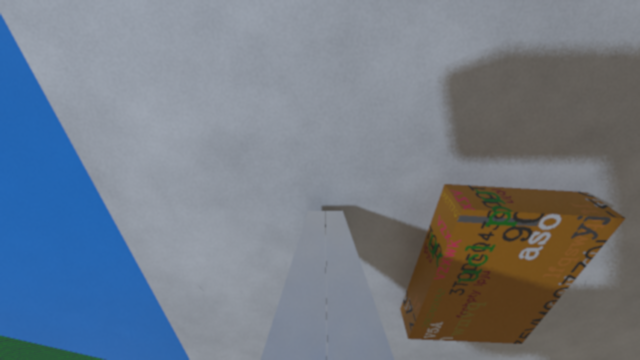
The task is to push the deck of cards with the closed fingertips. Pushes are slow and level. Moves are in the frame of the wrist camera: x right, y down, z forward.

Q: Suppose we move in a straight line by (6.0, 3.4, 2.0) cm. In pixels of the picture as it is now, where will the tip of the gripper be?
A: (445, 283)

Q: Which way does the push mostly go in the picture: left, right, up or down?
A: right

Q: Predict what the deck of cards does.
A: It slides, and turns counterclockwise by about 15° (seen from above).

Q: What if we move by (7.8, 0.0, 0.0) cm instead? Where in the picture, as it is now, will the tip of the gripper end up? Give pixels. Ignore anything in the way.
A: (509, 222)

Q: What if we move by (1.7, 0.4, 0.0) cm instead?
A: (364, 232)
